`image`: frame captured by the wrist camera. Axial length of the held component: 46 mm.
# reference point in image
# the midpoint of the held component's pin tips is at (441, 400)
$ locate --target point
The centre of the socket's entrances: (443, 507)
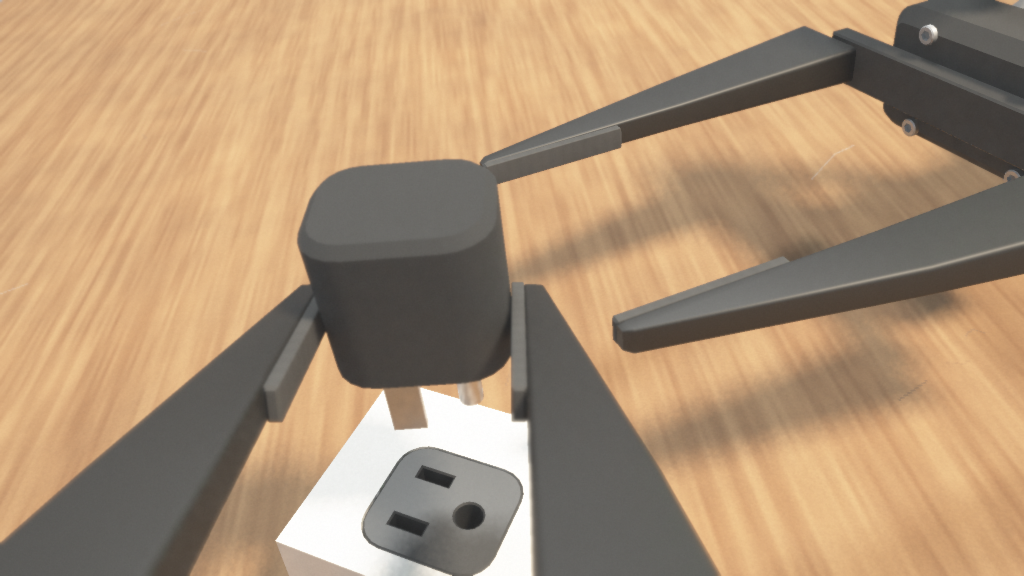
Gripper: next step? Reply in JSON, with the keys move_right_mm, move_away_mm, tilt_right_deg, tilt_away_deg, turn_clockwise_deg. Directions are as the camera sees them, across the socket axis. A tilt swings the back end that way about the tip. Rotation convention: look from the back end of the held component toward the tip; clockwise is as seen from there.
{"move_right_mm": -2.5, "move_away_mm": -3.7, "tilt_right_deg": 3, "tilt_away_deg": -1, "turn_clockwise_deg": 22}
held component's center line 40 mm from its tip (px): (404, 232)
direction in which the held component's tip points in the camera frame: [0.09, 0.76, 0.64]
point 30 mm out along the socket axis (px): (429, 411)
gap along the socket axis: 0.029 m
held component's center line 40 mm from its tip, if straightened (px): (419, 231)
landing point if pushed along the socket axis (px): (453, 490)
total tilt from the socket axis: 3°
